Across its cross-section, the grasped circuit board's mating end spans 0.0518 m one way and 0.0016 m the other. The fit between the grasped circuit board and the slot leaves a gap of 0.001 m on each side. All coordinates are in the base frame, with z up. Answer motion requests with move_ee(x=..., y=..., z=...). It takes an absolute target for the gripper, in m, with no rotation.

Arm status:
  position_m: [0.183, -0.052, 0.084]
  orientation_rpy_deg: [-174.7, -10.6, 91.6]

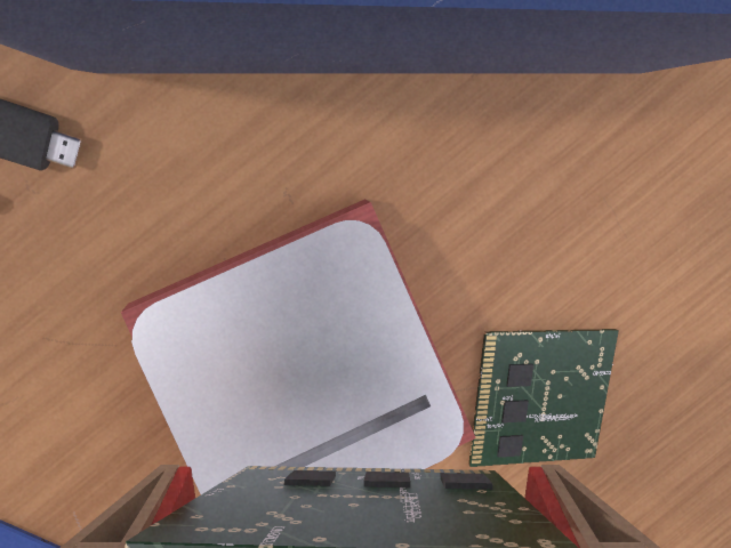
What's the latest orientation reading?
[-174.7, -10.6, 91.6]
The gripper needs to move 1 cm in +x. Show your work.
Now at [0.183, -0.052, 0.084]
Move by [0.010, 0.000, 0.000]
x: 0.183 + 0.010 = 0.193
y: -0.052 + 0.000 = -0.052
z: 0.084 + 0.000 = 0.084
So: move_ee(x=0.193, y=-0.052, z=0.084)
